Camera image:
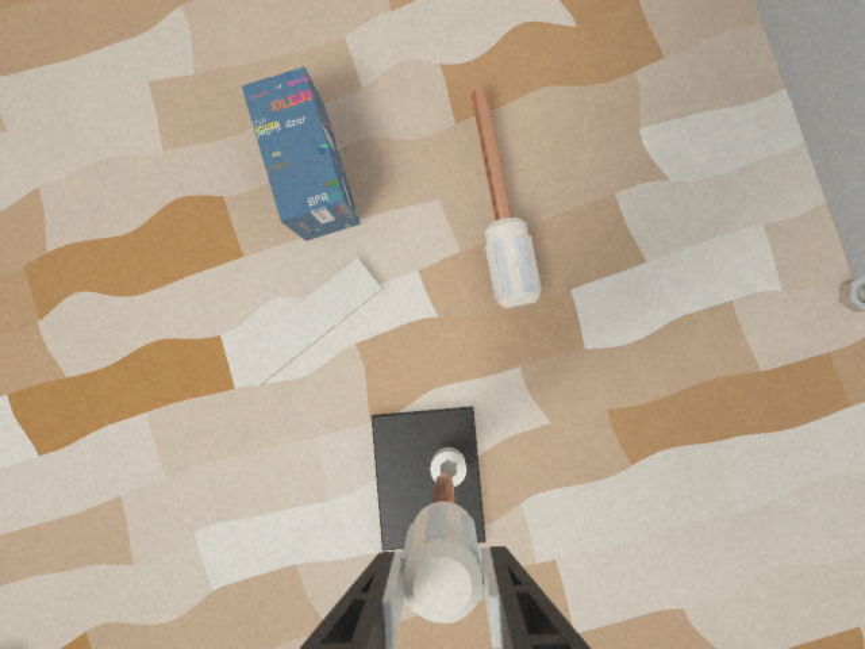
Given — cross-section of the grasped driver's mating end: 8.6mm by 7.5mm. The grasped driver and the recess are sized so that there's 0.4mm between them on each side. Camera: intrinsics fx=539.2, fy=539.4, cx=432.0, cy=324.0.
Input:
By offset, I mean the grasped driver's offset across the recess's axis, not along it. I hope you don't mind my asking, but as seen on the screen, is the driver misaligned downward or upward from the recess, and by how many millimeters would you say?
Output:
Downward, 2.5 mm
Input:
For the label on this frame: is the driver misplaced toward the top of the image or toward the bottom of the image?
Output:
Bottom
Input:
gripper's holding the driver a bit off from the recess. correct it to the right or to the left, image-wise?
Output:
to the right
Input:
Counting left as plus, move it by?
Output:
-1.9 mm
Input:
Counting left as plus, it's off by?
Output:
1.9 mm
